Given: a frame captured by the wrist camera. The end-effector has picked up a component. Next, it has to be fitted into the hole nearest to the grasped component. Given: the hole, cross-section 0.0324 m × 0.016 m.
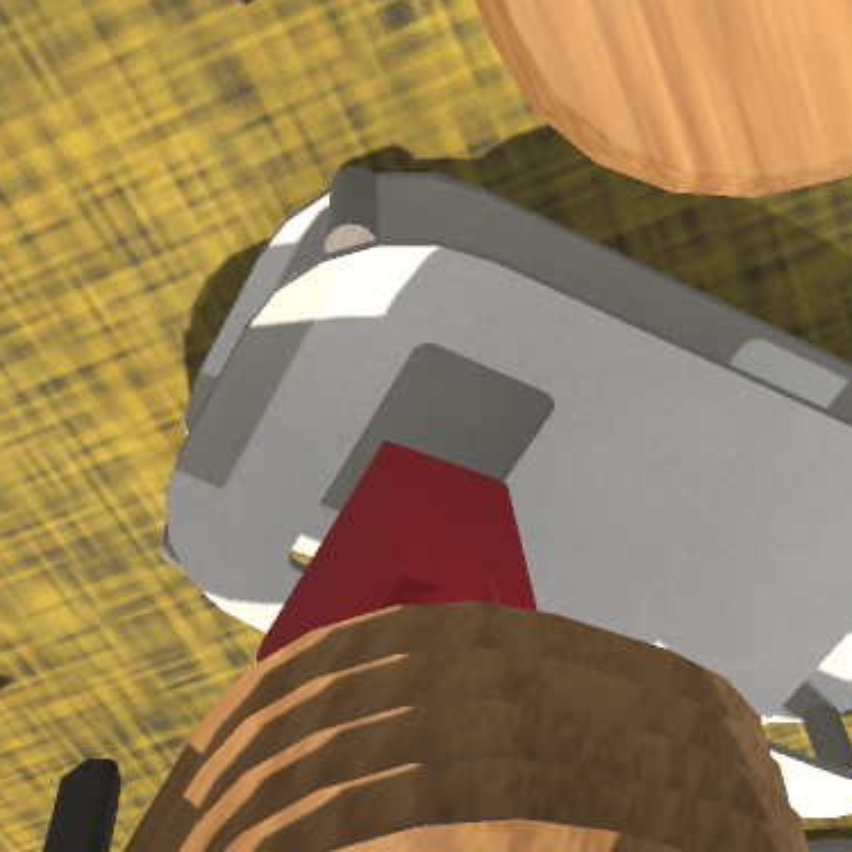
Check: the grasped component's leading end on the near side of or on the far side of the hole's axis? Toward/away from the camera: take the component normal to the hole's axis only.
Far side
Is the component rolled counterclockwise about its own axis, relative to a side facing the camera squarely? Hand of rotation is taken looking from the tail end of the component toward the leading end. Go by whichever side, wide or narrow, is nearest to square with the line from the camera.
No
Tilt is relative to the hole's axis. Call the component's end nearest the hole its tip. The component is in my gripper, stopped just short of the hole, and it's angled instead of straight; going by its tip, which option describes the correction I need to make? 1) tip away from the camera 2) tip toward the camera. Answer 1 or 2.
1
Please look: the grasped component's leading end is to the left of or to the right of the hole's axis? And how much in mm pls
Left, 4 mm
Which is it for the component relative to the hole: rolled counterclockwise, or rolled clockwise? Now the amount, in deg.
Counterclockwise, 0.5°
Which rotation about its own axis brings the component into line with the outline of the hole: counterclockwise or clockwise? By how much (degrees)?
Clockwise, 0.5°
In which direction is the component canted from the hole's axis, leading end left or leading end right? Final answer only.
Left
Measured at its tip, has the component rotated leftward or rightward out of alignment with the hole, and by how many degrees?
Leftward, 4.4°
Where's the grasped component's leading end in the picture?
(376, 562)
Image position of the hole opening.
(416, 485)
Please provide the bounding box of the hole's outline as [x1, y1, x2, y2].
[281, 337, 561, 614]
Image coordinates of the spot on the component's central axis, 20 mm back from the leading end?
(393, 728)
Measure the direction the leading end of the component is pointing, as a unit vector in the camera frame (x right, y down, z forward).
[-0.09, -0.53, 0.84]
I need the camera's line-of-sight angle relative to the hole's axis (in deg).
37.8°
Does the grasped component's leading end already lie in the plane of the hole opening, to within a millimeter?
No
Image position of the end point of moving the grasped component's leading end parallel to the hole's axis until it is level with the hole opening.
(377, 490)
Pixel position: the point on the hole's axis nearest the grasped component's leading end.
(418, 557)
